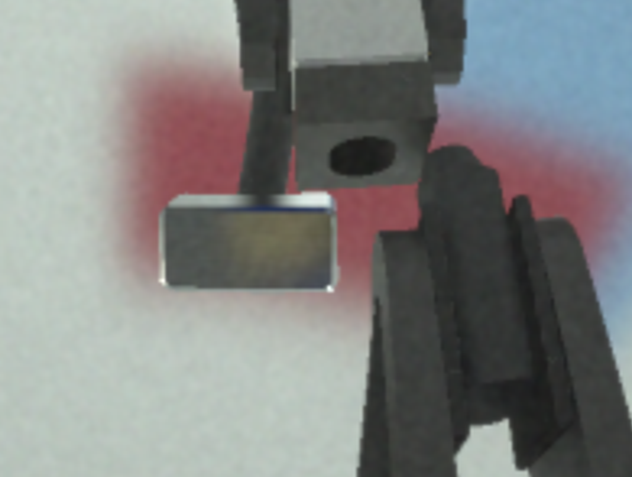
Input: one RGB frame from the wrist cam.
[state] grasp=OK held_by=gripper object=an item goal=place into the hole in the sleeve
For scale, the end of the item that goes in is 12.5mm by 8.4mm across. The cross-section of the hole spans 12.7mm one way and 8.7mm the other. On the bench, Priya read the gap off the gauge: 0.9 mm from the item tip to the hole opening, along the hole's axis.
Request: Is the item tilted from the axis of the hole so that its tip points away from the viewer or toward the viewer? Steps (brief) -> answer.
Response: If it were straight, the item would be seen about 67° from end-on
It's seen about 58° from end-on
Its rear end leans 67 - 58 = 9° toward the viewer, so its tip points away from the viewer
Answer: Away
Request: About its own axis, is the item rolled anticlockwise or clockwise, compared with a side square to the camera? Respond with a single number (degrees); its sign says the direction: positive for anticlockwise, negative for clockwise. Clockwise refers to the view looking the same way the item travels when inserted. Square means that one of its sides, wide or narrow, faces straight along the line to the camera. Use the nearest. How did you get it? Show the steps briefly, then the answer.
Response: Across its tip, its midline runs from [422, 167] to [470, 162]
Square to the camera, that would run from [422, 169] to [470, 159]
So it's rolled about 13° clockwise
Answer: -13
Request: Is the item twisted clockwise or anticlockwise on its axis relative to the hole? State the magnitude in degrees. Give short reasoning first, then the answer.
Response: Across its tip, its midline runs from [422, 167] to [470, 162]
Matched to the hole, that would run from [422, 167] to [470, 162]
So it's rolled about 0°
Answer: 0°
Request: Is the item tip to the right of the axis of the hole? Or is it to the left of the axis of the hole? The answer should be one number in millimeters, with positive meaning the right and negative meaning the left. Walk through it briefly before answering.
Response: Tip at [446, 165], hole at [362, 157]
Gap along the axis ≈ 0.9 mm
Pushed straight in, it lands at [445, 158]
Its miss has a component of 82.5 px to the right
Scale that way ≈ 7.57 px/mm
Offset = 82.5 / 7.57 = 10.9 mm
Answer: 10.9
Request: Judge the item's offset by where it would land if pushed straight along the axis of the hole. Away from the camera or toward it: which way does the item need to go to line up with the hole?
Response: toward
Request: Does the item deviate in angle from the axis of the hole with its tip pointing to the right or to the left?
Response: Left
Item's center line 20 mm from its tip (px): [470, 297]
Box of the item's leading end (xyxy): [420, 144, 472, 184]
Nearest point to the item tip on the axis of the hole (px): [362, 163]
